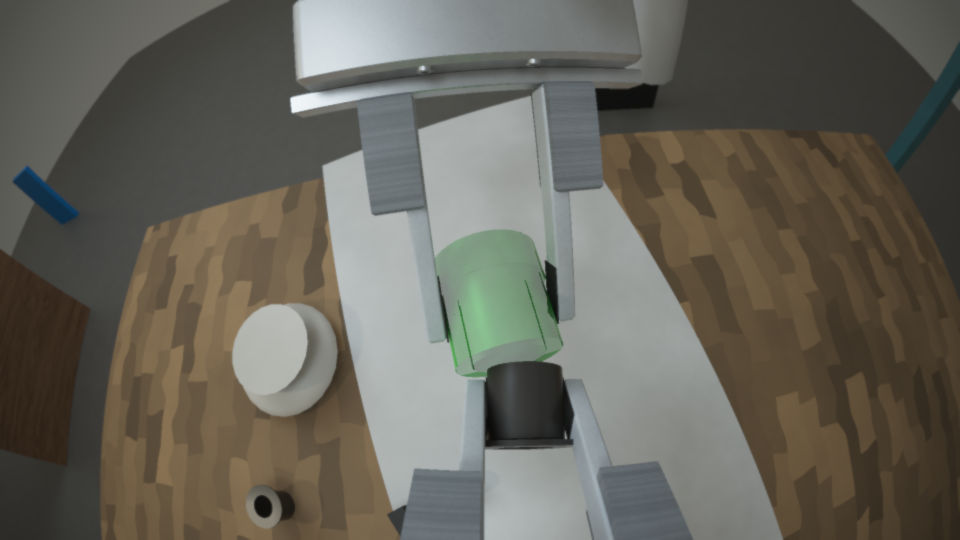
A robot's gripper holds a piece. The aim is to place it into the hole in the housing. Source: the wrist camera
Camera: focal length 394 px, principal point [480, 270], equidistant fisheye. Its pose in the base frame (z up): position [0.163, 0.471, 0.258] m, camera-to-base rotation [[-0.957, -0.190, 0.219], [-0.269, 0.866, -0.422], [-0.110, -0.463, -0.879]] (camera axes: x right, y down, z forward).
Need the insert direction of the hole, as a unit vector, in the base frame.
[0.47, -0.88, -0.01]
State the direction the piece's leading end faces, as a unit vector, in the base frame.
[0.25, -0.97, -0.01]
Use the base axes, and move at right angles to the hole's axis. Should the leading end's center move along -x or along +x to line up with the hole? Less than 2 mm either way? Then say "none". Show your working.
Move right ≈ -4.1 mm, along [-0.88, -0.47, 0.04]
Move farther from the camera ≈ -0.6 mm, along [-0.04, -0.01, -1.00]
x: -4.1 × -0.88 + -0.6 × -0.04 = 3.6 mm
Answer: +x
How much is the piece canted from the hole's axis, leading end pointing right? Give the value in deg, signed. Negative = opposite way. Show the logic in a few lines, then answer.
Leading end at [524, 370]
20 mm back along its center line: [525, 425]
If it were straight, that would be at [539, 423]
The difference has a component of 13.5 px left
At about 2.88 px/mm, that's 13.5 / 2.88 = 4.7 mm
Its tail end leans asin(4.7 / 20) = 14° that way, so its leading end points right
Answer: 14
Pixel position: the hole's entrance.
[510, 359]
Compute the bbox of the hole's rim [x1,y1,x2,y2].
[472, 344, 547, 372]
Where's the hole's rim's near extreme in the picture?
[506, 349]
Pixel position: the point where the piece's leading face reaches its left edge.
[487, 371]
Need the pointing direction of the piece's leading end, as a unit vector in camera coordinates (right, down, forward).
[0.02, -0.88, 0.47]
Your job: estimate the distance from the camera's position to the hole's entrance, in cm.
14.5 cm
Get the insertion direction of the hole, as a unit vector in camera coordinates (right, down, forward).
[-0.22, -0.85, 0.48]
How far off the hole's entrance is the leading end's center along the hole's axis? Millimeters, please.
5.4 mm
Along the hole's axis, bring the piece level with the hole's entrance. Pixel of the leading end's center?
[521, 356]
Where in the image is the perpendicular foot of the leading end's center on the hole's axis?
[513, 373]
